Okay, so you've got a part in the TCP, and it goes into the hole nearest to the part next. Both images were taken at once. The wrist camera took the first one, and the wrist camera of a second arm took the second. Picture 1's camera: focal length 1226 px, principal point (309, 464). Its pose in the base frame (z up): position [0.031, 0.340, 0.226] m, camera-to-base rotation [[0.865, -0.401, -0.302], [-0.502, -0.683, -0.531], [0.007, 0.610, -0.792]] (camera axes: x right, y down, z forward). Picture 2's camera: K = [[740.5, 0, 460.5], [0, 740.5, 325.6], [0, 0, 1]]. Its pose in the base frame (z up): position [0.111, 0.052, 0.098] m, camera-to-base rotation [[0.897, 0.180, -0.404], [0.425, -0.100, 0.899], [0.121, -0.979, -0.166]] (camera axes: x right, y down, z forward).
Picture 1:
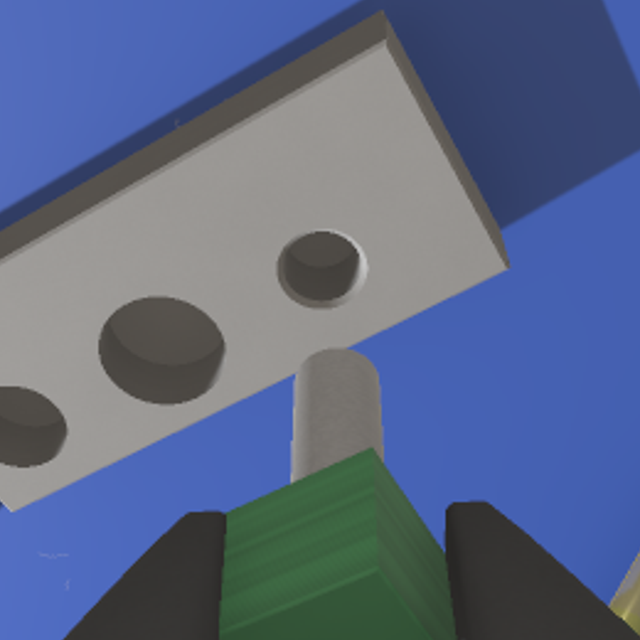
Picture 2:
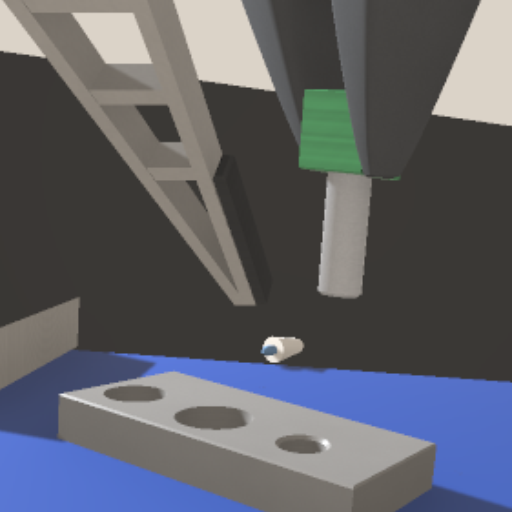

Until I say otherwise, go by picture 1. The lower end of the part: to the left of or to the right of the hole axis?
Right
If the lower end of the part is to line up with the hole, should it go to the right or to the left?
Left
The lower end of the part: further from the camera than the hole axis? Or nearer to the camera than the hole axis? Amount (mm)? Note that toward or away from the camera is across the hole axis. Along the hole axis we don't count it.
6.9 mm nearer
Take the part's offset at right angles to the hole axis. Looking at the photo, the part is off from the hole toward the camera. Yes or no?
Yes
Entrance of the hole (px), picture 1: (322, 269)
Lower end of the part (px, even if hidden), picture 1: (336, 380)
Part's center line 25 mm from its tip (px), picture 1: (338, 478)
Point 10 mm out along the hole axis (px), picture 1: (322, 295)
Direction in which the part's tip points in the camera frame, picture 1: [0.01, -0.61, 0.79]
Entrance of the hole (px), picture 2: (303, 443)
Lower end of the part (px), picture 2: (339, 294)
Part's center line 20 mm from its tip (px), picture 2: (345, 230)
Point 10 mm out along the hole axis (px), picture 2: (305, 413)
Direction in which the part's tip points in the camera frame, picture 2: [-0.11, 0.98, 0.15]
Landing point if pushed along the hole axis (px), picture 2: (325, 443)
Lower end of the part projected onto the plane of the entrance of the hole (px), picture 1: (330, 237)
